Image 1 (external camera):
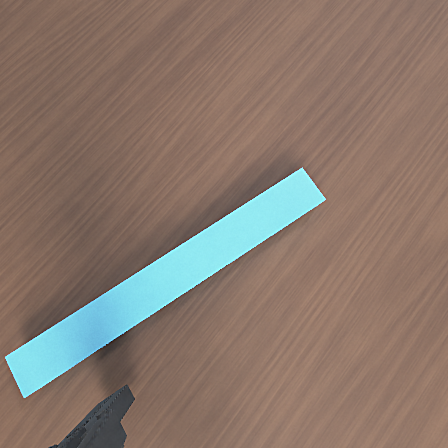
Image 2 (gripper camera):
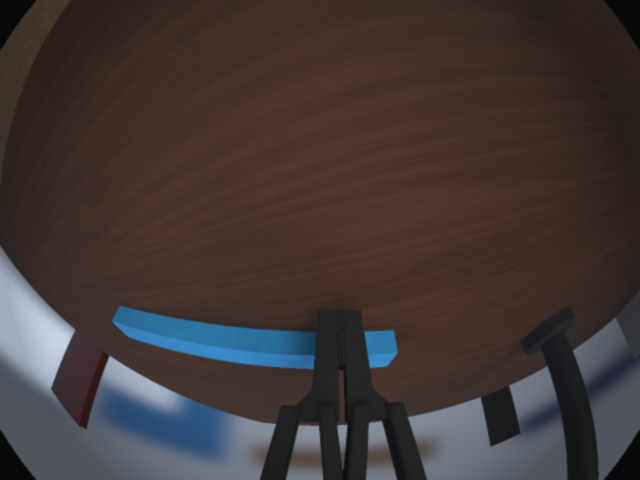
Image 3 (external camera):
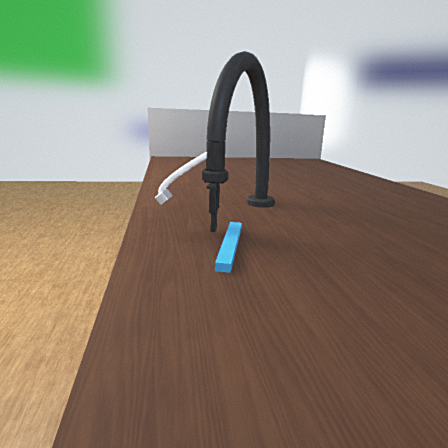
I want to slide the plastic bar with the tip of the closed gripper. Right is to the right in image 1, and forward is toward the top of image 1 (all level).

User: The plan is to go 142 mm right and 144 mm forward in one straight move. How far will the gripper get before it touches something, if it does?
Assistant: About 138 mm
